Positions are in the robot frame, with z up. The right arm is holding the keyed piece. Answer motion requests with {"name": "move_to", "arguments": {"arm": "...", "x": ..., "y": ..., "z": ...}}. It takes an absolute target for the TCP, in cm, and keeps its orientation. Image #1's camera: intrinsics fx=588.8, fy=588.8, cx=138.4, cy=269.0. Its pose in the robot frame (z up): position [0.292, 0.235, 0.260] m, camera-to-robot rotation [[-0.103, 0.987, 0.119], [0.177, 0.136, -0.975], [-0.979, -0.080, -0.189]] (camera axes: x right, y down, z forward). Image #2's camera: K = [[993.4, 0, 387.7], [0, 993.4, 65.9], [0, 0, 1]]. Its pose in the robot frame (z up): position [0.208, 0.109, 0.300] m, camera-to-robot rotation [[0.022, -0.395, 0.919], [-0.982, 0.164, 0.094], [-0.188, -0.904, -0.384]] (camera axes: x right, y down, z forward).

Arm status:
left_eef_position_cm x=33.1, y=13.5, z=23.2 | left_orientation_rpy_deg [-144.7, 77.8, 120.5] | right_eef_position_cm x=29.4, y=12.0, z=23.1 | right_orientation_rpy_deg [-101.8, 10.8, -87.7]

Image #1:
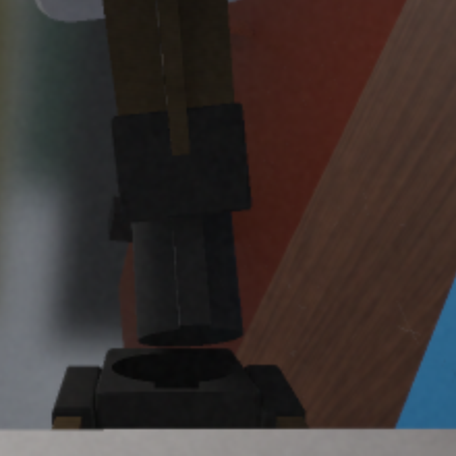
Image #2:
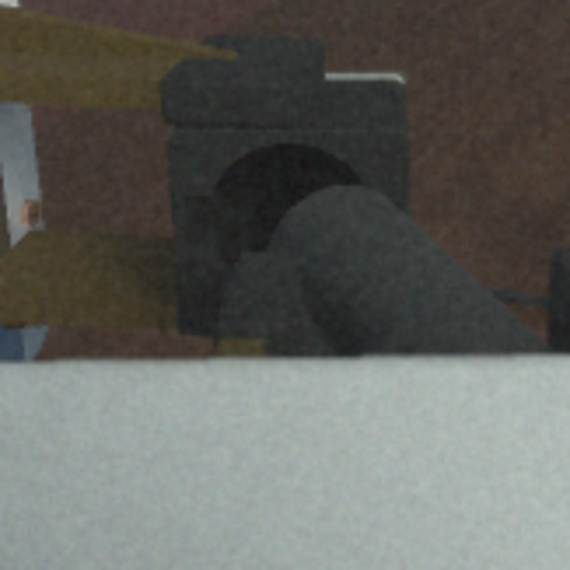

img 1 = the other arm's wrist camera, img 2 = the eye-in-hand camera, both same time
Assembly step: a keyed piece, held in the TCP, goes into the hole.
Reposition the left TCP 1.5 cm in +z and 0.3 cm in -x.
{"name": "move_to", "arguments": {"arm": "left", "x": 32.8, "y": 13.5, "z": 24.7}}
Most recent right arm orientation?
[-101.8, 10.8, -87.7]
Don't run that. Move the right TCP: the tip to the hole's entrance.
{"name": "move_to", "arguments": {"arm": "right", "x": 29.8, "y": 12.6, "z": 23.5}}
